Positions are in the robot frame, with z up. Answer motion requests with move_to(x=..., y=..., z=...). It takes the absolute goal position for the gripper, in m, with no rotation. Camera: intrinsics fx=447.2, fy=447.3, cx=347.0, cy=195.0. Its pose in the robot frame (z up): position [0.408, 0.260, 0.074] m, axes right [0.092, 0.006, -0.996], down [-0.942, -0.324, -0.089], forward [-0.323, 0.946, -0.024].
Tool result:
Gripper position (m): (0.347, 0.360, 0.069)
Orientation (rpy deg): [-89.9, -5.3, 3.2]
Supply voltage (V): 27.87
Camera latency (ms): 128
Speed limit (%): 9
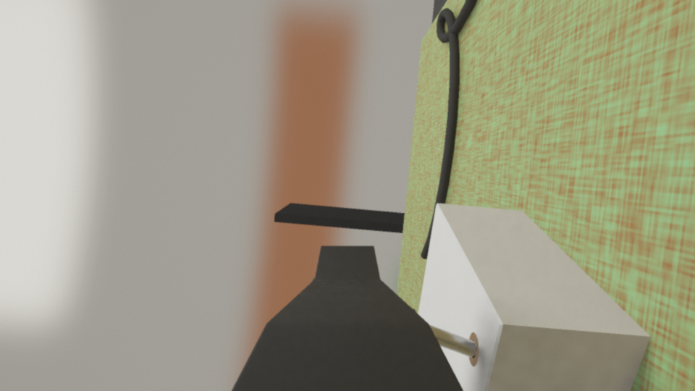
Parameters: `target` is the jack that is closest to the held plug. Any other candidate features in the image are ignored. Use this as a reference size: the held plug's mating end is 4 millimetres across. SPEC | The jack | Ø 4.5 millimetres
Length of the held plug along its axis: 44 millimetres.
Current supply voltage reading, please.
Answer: 27.87 V
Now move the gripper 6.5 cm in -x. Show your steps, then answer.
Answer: Now at (0.347, 0.360, 0.069)
Move by (-0.065, 0.000, 0.000)
x: 0.347 - 0.065 = 0.282
y: 0.360 + 0.000 = 0.360
z: 0.069 + 0.000 = 0.069
So: move_to(x=0.282, y=0.360, z=0.069)
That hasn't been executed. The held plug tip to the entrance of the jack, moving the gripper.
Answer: move_to(x=0.343, y=0.365, z=0.067)
